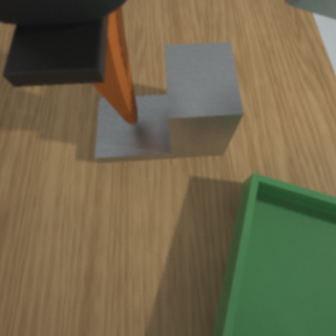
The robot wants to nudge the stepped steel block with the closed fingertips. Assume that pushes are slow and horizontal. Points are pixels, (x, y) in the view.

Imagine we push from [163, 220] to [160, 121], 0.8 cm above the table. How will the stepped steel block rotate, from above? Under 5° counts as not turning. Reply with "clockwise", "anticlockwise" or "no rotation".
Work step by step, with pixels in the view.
In the view, it goes mostly up.
The center of mass is at [183, 111]. Projected to the push's height, it's at [183, 124].
The push's line passes left of the center of mass.
Pushing up, left of the center of mass, turns it clockwise.
Answer: clockwise
